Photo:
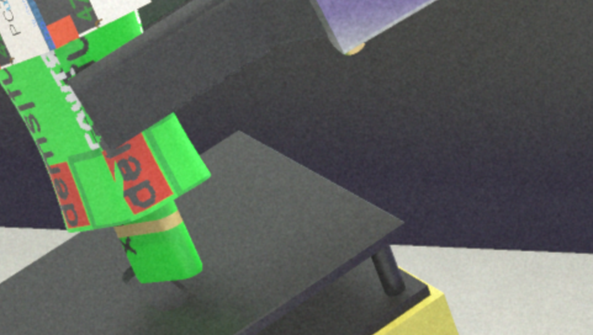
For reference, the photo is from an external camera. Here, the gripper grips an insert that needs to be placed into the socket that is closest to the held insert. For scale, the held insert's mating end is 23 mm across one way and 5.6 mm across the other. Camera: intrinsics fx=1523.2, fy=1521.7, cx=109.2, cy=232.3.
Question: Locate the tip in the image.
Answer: [171, 276]

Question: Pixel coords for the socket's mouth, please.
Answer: [154, 285]

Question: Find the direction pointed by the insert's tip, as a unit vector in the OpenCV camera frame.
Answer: [0.41, 0.89, 0.17]

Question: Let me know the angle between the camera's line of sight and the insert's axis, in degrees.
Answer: 78 degrees

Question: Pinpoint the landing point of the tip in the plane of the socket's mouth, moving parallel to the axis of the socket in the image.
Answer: [176, 286]

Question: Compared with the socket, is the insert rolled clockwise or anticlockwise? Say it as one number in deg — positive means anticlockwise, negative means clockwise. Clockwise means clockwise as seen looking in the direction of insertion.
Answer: 17

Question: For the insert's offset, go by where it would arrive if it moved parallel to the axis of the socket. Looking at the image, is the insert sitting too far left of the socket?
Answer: No

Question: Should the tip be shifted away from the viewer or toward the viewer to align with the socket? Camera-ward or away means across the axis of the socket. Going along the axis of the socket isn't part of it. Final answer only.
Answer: away

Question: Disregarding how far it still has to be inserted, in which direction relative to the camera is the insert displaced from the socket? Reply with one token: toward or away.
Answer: toward

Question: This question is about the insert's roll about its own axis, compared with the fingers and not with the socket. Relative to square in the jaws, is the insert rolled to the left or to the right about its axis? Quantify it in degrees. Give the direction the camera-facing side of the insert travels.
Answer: right, 29 degrees

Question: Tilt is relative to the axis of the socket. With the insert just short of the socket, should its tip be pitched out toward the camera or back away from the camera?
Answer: Back away from the camera

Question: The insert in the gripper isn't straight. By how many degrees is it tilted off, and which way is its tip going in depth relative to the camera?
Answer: 20°, tip toward the camera
